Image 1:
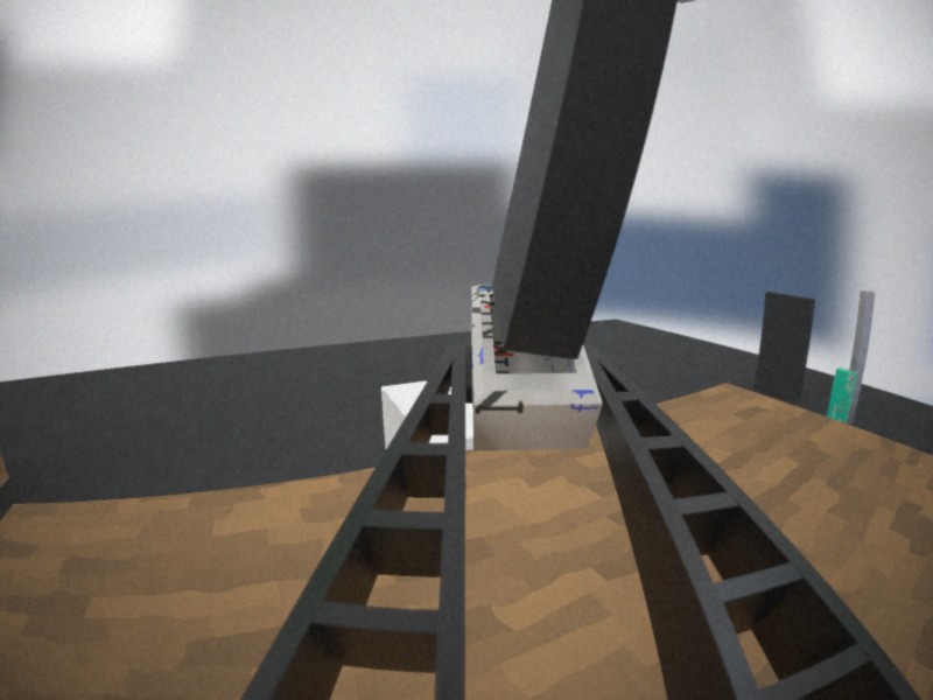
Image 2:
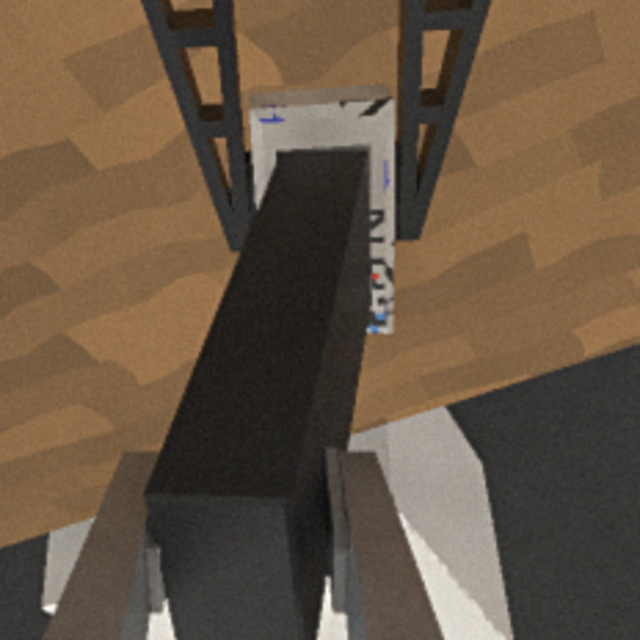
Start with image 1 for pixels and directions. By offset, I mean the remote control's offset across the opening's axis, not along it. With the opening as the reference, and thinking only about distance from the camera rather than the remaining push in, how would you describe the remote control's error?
Closer to the camera than the target
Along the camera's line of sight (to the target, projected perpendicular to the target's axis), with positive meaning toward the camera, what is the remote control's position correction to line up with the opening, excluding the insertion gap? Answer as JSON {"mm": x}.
{"mm": -2}
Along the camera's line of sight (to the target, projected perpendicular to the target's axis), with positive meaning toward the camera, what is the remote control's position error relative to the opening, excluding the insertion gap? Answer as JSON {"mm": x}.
{"mm": 2}
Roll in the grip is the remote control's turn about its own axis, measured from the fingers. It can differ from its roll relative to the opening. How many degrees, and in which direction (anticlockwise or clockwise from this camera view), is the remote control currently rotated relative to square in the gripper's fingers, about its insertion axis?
5°, anticlockwise
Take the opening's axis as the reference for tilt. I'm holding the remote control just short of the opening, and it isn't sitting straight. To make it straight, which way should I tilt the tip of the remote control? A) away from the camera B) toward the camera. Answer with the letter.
A
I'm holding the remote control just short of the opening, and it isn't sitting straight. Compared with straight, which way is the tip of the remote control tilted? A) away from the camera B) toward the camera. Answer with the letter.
B
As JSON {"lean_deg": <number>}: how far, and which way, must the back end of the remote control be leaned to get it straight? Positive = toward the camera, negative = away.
{"lean_deg": 8}
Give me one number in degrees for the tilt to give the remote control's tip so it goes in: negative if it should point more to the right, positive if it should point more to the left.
-8°
